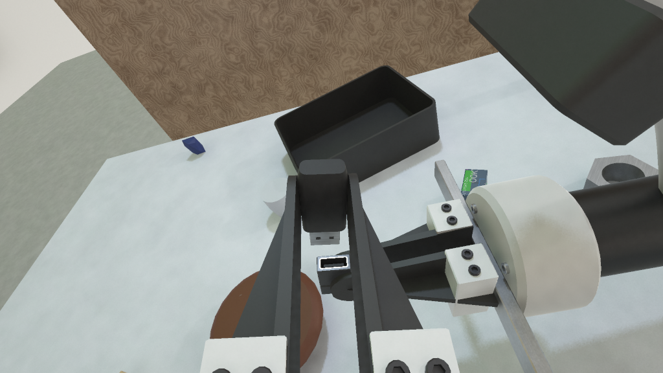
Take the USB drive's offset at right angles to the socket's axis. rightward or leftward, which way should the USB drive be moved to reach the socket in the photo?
rightward
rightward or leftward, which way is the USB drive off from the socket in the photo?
leftward
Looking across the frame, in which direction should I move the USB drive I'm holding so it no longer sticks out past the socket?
To the right.
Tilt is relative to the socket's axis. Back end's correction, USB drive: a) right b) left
b
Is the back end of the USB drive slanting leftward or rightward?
It slants rightward.
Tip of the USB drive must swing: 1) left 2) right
2
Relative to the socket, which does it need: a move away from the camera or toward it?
away
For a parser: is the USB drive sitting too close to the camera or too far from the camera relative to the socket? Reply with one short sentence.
It is too close to the camera.
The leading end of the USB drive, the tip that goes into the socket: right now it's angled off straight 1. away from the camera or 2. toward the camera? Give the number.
1
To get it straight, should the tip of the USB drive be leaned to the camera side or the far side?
Lean it 6° to the camera side.
